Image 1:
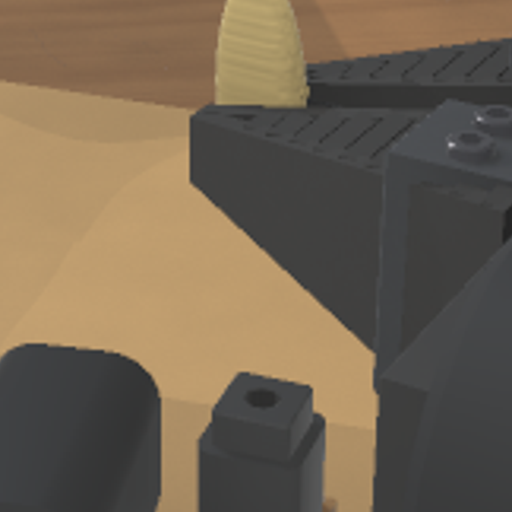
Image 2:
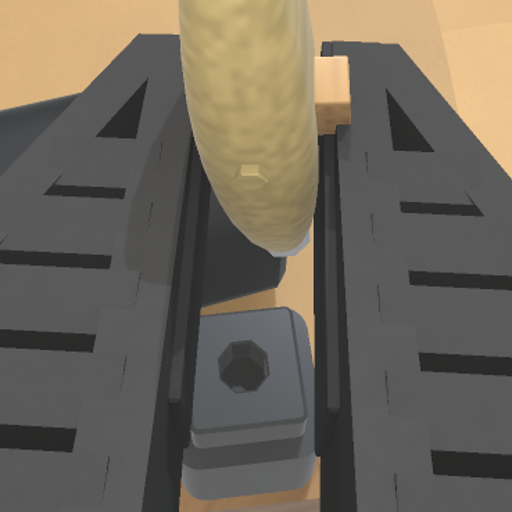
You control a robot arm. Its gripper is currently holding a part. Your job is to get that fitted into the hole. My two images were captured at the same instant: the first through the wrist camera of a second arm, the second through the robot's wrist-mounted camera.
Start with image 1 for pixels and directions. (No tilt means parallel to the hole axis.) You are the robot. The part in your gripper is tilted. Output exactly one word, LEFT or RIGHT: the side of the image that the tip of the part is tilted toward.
RIGHT

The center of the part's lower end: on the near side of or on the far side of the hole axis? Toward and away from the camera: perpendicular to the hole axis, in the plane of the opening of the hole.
Far side

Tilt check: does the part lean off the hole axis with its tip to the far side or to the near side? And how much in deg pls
7° to the far side

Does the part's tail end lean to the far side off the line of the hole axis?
No
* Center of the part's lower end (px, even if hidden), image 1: [265, 220]
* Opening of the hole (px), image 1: [262, 397]
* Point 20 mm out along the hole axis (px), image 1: [265, 275]
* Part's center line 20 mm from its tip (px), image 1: [261, 95]
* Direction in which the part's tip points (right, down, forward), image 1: [0.06, 0.83, 0.55]
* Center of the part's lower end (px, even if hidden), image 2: [285, 237]
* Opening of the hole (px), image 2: [243, 366]
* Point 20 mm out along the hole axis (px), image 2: [244, 290]
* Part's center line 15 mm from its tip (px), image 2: [267, 142]
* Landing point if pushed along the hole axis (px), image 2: [275, 348]
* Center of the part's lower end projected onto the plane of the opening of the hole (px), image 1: [261, 383]

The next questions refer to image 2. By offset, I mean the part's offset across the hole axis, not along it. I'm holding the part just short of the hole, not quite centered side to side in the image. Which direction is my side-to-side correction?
Leftward.
